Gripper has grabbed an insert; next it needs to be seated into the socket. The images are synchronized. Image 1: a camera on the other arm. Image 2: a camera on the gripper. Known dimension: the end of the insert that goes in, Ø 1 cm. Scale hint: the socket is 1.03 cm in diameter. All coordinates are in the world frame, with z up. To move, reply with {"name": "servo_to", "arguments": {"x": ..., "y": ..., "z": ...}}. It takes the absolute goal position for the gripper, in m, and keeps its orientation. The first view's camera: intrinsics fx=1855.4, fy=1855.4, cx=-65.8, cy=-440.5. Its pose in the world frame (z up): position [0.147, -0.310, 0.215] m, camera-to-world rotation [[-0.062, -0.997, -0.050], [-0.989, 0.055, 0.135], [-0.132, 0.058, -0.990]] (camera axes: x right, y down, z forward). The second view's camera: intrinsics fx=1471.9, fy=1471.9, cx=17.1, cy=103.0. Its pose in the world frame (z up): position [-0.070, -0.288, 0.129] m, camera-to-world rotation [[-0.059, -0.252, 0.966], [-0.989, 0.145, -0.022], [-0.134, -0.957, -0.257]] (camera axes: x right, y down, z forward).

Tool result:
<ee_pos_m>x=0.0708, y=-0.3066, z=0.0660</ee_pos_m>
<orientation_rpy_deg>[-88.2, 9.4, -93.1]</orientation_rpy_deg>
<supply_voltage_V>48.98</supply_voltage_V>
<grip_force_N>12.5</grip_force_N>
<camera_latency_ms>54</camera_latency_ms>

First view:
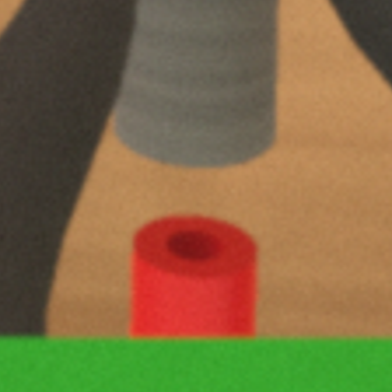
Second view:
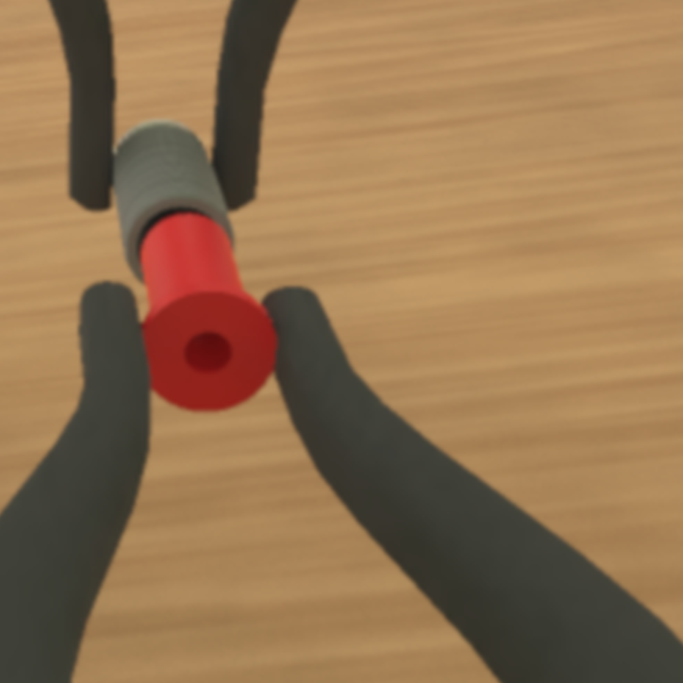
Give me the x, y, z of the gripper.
x=0.0708, y=-0.3066, z=0.0660
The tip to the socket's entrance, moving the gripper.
{"name": "servo_to", "arguments": {"x": 0.0791, "y": -0.3070, "z": 0.0639}}
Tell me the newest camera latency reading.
54 ms
